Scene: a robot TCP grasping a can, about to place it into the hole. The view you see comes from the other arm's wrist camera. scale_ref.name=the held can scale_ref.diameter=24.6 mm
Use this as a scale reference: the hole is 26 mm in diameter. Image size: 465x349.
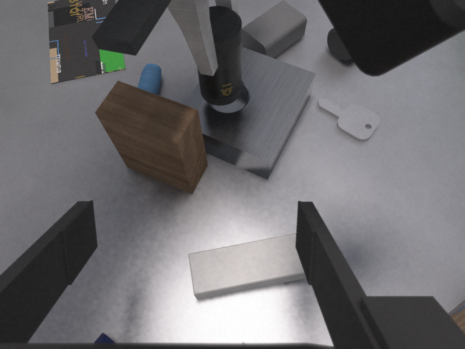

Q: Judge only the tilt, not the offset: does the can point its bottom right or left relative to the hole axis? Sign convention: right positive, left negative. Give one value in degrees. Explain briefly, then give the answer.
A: Bottom at (221, 91)
50 mm back along its center line: (216, 24)
If it were straight, that would be at (215, 26)
The difference has a component of 1.2 px right
At about 2.05 px/mm, that's 1.2 / 2.05 = 0.6 mm
Its top leans asin(0.6 / 50) = 1° that way, so its bottom points left
Answer: -1

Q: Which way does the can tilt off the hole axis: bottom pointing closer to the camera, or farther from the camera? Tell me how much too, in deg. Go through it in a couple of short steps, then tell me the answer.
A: If it were straight, the can would be seen about 38° from end-on
It's seen about 40° from end-on
Its top leans 40 - 38 = 2° farther from the camera, so its bottom points closer to the camera
Answer: closer, 2 deg

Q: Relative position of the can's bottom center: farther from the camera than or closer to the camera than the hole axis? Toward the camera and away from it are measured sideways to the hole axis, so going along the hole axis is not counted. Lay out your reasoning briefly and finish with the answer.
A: Bottom at (221, 91), hole at (228, 94)
Gap along the axis ≈ 9.1 mm
Pushed straight in, it lands at (221, 100)
Its miss has a component of 5.3 px closer to the camera
Scale that way ≈ 1.3 px/mm
Offset = 5.3 / 1.3 = 4.1 mm
Answer: closer

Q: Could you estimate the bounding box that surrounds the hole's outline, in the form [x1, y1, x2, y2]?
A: [207, 78, 248, 111]

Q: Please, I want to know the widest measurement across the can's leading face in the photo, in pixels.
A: 34 px

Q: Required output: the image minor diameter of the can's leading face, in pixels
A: 27 px

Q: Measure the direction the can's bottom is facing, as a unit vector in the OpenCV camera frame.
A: [0.02, 0.46, 0.89]

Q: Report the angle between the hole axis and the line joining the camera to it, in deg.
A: 38 deg
